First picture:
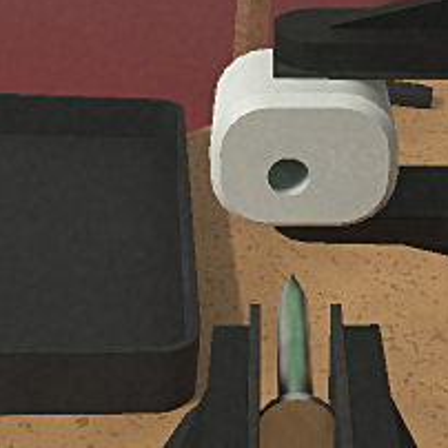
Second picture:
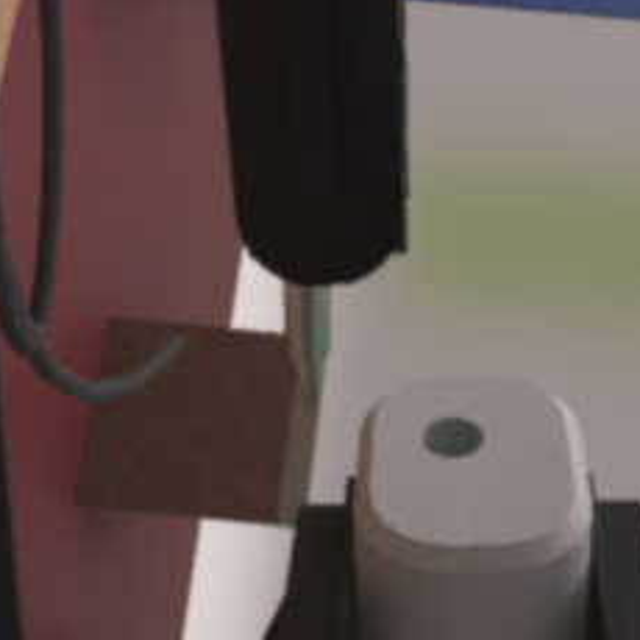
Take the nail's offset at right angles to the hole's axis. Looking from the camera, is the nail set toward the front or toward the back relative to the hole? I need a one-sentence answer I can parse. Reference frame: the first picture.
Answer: It is set toward the back.
